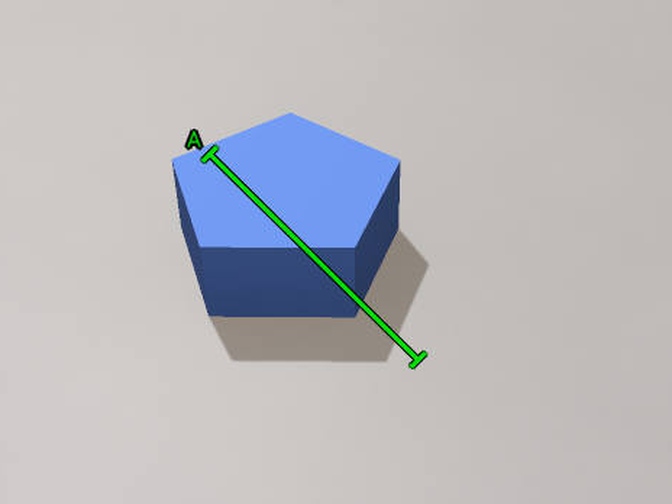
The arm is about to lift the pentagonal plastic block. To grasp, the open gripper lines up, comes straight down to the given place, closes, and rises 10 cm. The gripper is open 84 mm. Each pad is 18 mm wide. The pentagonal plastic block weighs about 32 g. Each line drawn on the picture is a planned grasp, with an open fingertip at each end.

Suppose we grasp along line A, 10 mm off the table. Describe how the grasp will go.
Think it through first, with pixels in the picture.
Open fingertips: (209, 154) and (418, 359)
Way in: clear.
The fingers overlap it by 10 mm from their tips.
Width at the pads: 49 mm
Once gripped, the pads press on it head-on.
Weight: about 32 g
Center of mass: (285, 217), 3 mm horizontally from the middle of where it's gripped
The pads can hold that.
Answer: It's held firmly, and lifts cleanly.
